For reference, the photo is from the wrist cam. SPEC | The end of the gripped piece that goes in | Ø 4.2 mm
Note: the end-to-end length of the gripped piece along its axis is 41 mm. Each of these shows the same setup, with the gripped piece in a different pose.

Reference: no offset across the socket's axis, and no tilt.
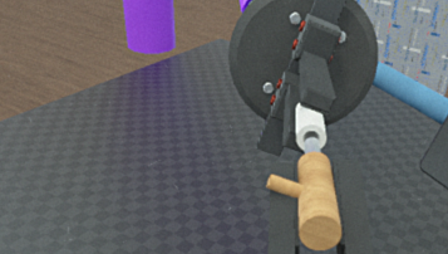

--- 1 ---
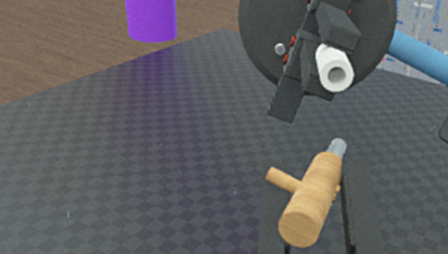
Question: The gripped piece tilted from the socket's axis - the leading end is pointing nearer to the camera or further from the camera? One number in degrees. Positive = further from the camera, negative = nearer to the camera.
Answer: 5
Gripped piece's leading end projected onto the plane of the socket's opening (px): x=338, y=143
